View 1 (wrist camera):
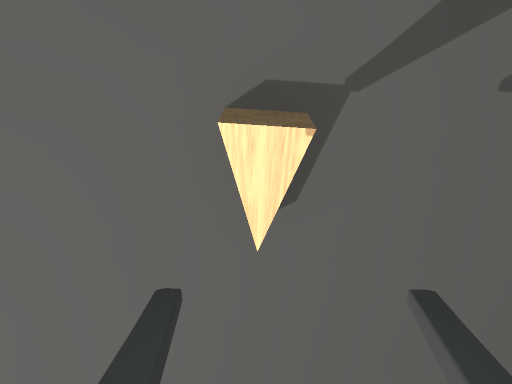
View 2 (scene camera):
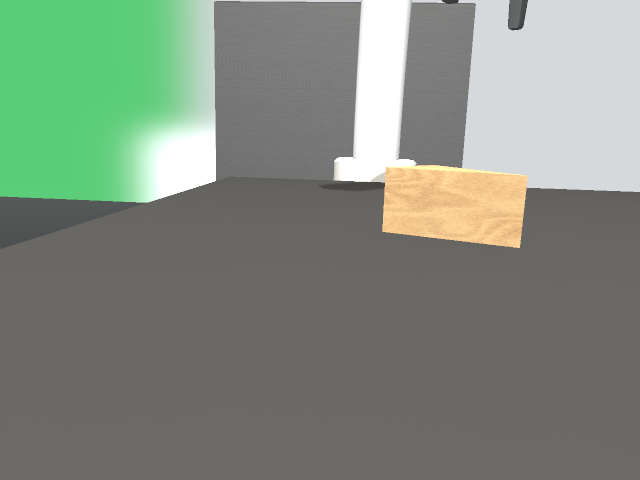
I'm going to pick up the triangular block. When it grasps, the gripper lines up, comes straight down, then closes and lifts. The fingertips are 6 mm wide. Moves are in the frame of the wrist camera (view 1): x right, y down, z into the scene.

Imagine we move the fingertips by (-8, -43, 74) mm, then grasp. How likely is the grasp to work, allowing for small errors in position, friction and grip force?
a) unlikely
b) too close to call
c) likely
c

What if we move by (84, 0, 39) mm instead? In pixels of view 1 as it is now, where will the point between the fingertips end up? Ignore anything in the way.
(503, 267)

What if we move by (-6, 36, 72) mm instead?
(265, 329)
